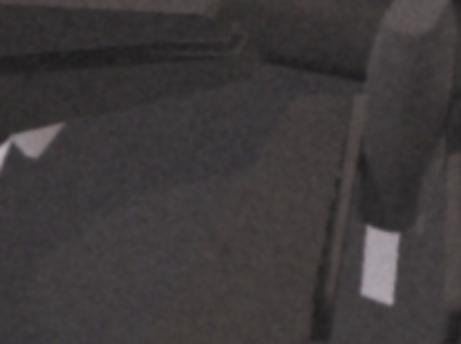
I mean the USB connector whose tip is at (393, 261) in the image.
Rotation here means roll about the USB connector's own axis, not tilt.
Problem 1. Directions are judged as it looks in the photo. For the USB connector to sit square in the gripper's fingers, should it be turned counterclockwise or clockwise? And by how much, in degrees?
18° counterclockwise
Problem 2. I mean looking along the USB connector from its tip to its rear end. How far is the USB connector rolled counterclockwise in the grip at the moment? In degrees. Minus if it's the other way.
18
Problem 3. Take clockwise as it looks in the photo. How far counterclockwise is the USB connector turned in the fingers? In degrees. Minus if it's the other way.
-18
